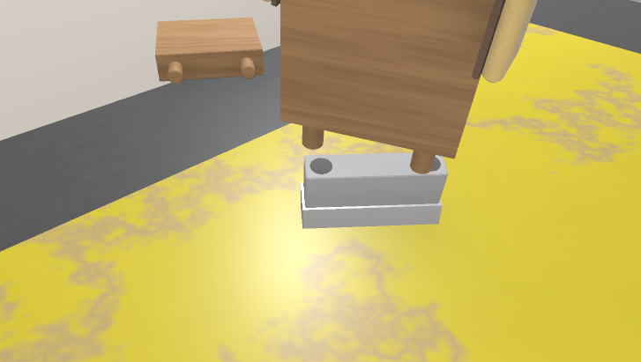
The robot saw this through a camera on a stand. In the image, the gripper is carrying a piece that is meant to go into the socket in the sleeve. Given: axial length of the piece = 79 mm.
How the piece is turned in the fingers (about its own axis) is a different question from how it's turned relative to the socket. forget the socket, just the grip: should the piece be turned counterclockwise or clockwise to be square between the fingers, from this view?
clockwise
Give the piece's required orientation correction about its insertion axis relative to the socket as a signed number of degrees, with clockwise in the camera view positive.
-20°
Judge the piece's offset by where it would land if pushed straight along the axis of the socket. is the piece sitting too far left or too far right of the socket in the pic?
too far left
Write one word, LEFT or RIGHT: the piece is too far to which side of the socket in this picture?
LEFT
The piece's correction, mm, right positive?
4.7 mm
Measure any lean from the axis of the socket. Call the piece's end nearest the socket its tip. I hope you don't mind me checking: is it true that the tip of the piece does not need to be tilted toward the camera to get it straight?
Yes
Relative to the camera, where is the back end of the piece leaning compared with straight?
Away from the camera
